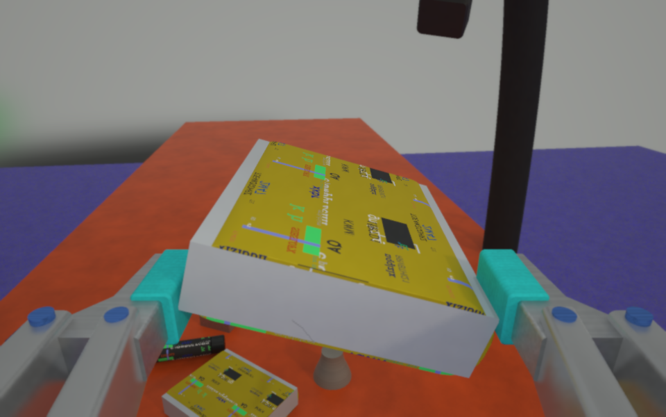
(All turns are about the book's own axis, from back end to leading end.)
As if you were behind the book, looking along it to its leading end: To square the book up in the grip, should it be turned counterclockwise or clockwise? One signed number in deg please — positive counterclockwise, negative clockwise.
16
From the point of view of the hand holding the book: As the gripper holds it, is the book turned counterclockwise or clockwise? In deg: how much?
Clockwise, 16 degrees
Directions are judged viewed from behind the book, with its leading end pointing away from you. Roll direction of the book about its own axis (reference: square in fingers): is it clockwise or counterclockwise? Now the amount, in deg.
Clockwise, 16 degrees
